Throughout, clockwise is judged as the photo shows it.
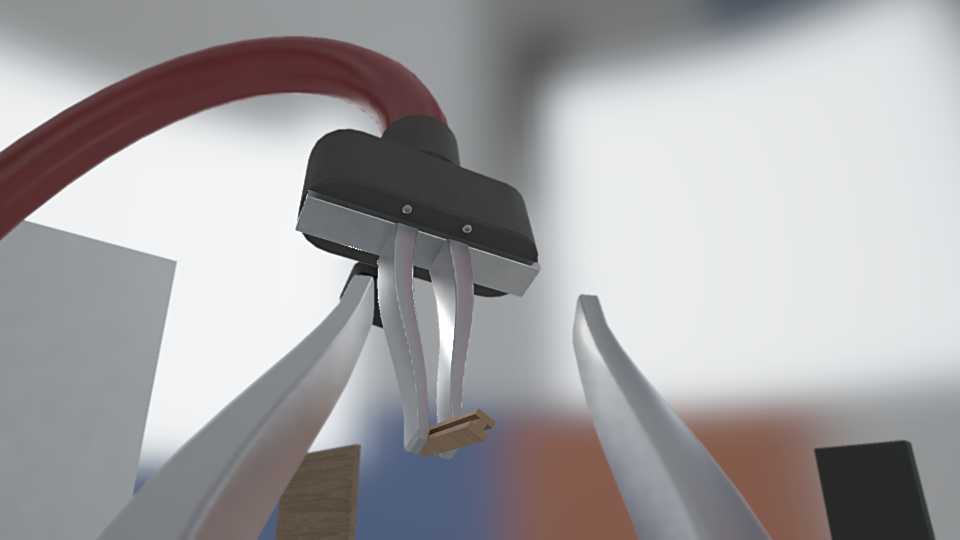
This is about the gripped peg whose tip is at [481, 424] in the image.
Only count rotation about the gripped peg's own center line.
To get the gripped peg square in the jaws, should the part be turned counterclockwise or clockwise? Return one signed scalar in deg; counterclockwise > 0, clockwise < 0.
27
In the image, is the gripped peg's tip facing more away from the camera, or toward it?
Toward
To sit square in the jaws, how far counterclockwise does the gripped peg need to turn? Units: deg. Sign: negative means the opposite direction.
27
